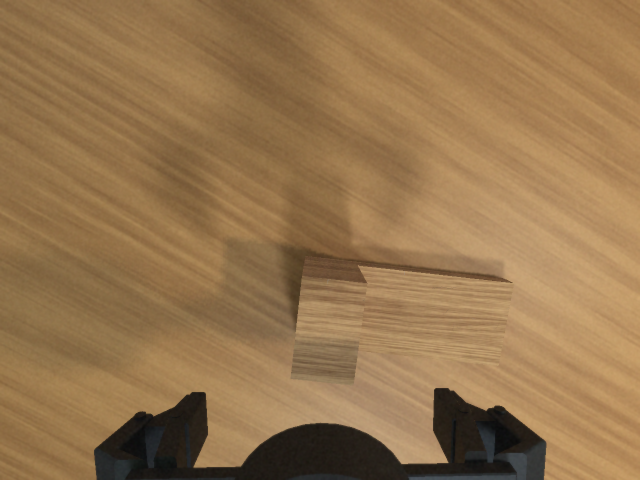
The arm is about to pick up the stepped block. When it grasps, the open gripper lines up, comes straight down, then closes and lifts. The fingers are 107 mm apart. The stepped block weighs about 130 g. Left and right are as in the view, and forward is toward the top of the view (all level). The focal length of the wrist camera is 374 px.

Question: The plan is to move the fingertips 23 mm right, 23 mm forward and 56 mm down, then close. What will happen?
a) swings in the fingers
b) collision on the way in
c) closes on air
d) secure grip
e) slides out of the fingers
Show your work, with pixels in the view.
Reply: Open fingertips: (269, 324) and (443, 321)
Their height above the table: 37 mm
Way in: clear.
The fingers overlap it by 25 mm from their tips.
Width at the pads: 36 mm
Once gripped, the pads press on it head-on.
Weight: about 130 g
Center of mass: (369, 313), 29 mm horizontally from the middle of where it's gripped
The pads can hold that.
Answer: d
